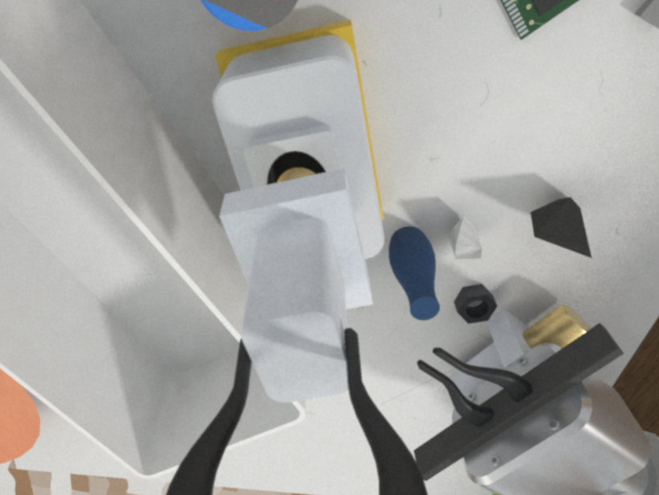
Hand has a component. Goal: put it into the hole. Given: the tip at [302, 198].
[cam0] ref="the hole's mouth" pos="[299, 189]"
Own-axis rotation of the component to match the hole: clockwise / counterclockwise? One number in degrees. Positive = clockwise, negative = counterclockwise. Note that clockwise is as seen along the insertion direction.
1

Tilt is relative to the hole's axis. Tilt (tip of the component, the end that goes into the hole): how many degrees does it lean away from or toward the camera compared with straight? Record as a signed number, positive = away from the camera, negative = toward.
-4°

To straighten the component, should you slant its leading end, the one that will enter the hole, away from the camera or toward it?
away

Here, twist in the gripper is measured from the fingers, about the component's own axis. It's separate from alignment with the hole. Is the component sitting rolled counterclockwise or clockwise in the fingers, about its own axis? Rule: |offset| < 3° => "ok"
counterclockwise

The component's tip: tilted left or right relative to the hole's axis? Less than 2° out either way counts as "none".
none

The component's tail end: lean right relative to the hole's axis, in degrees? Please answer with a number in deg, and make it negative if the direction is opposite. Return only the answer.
1

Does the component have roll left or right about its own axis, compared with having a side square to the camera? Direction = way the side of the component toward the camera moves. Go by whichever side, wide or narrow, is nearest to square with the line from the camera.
left
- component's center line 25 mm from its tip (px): [301, 236]
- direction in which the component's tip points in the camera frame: [-0.01, -0.63, 0.78]
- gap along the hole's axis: 7.4 mm
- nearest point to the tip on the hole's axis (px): [298, 198]
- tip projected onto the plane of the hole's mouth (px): [303, 190]
